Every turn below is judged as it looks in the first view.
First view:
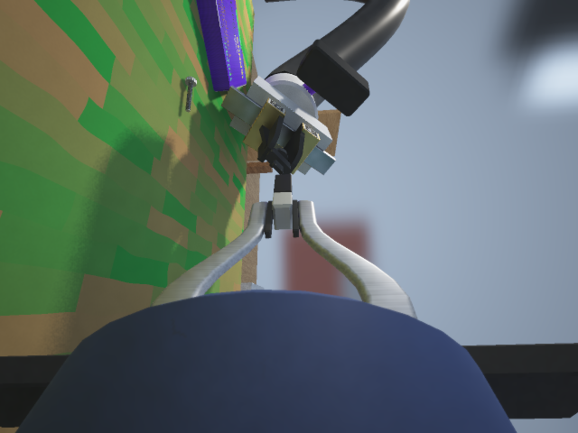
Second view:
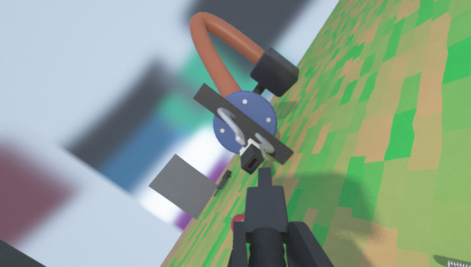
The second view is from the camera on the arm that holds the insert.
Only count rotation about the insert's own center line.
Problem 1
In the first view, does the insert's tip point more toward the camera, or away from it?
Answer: Toward
